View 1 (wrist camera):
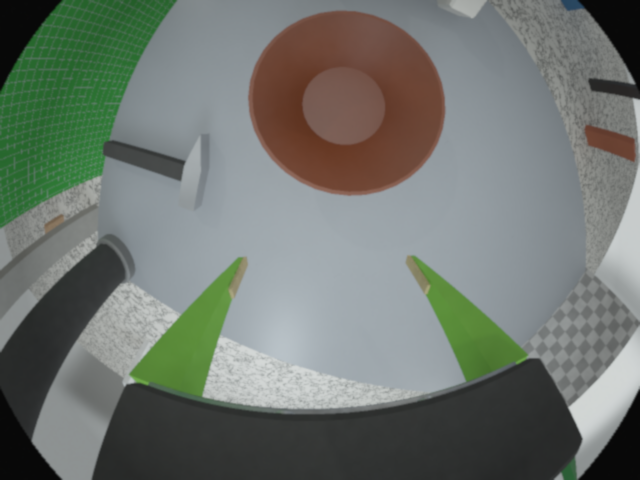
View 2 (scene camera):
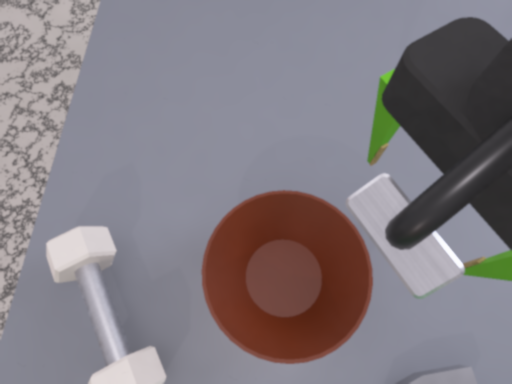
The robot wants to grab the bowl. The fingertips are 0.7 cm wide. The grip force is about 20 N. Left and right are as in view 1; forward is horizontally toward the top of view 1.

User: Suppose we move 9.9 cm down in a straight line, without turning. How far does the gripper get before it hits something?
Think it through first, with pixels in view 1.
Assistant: Path of the gripper's tip: (328, 260) to (322, 208)
Height above the table: 11.4 cm to 1.5 cm
Nothing is in the way.
Answer: All the way
